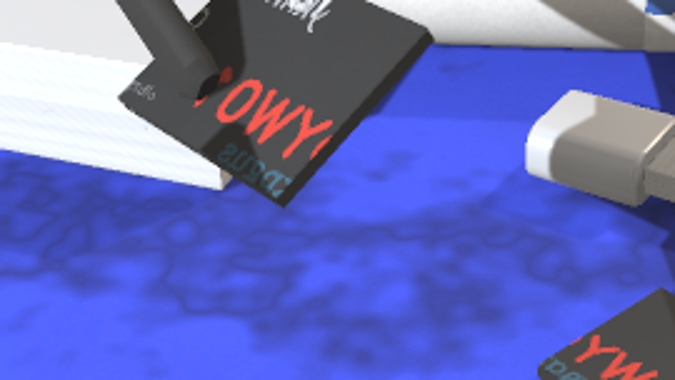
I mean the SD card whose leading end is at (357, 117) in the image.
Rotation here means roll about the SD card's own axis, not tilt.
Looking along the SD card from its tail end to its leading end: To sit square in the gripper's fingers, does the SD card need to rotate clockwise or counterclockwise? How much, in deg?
counterclockwise, 28°
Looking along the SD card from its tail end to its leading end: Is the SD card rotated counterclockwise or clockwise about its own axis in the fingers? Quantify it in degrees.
clockwise, 28°
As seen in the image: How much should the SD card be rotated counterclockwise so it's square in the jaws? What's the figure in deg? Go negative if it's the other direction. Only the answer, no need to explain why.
-28
